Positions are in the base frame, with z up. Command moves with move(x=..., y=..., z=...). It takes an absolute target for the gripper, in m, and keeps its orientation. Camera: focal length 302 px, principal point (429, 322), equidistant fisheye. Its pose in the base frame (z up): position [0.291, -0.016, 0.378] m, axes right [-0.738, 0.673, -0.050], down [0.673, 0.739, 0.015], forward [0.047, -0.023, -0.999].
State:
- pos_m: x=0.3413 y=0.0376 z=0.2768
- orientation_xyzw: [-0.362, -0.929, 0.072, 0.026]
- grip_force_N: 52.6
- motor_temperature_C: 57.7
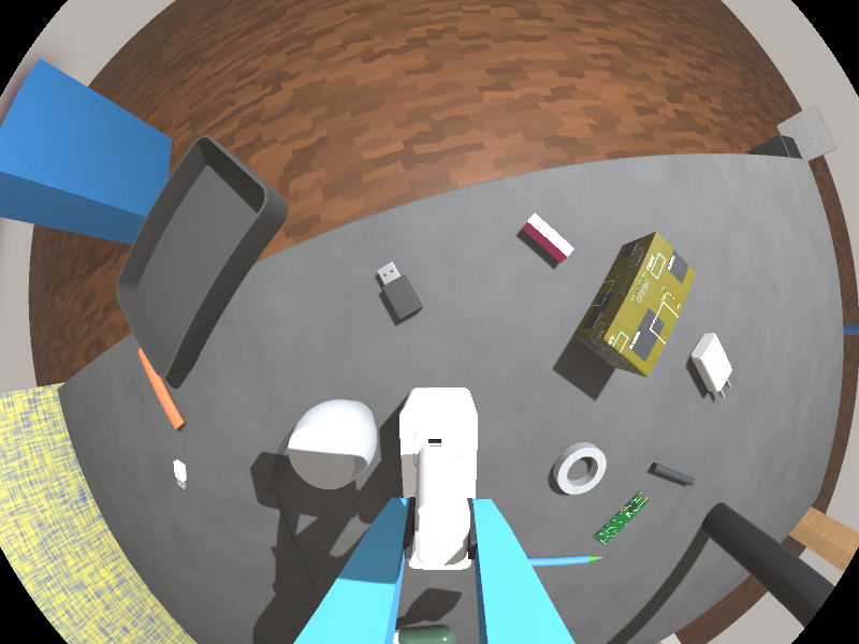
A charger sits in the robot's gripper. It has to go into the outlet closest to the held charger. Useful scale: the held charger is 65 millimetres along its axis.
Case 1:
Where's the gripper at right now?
x=0.3413 y=0.0376 z=0.2768

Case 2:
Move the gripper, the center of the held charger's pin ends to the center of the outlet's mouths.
move(x=0.3426, y=0.0386, z=0.2675)
